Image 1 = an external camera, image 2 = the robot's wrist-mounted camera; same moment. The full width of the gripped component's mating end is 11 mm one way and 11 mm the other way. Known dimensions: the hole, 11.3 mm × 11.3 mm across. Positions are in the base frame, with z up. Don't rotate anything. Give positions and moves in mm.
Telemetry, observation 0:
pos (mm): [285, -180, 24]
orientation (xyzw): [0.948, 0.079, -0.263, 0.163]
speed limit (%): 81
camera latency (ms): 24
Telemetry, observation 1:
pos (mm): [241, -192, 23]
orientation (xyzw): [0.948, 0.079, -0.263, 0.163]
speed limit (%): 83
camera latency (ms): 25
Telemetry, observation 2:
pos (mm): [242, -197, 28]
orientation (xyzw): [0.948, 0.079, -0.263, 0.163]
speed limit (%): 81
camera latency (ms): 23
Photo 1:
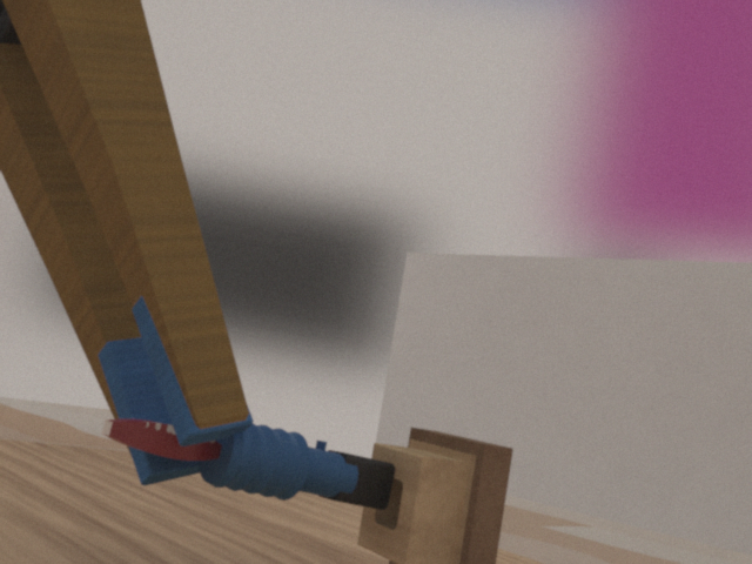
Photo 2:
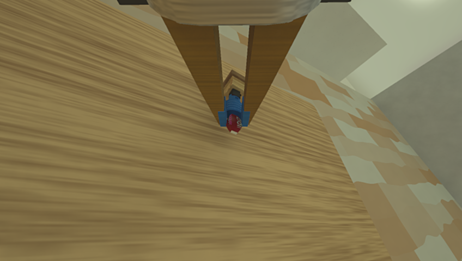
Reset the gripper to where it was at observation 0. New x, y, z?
[285, -180, 24]
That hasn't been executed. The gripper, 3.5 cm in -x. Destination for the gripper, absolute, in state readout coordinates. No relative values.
[207, -197, 28]
